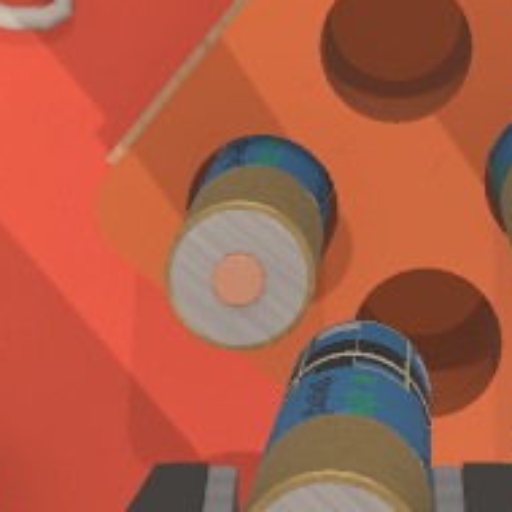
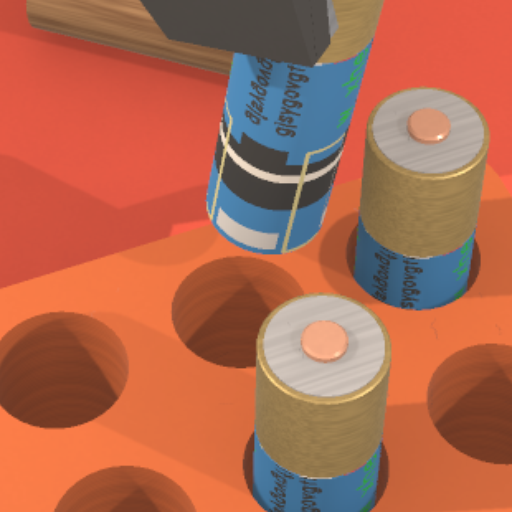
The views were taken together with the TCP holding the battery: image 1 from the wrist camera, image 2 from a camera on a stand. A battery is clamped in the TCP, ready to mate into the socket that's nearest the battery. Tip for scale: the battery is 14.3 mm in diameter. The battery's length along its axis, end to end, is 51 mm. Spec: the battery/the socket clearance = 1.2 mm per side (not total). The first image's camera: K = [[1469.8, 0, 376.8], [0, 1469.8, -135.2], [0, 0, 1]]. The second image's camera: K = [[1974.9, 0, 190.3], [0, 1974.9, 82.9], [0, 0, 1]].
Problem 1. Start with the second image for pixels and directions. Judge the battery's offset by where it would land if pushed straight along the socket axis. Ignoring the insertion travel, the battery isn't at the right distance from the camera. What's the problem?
It's too far from the camera.

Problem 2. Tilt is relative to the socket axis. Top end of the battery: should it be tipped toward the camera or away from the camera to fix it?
away

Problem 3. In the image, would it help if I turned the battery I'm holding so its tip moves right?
Yes

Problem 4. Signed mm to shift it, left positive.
2.7 mm

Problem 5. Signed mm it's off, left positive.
-2.7 mm
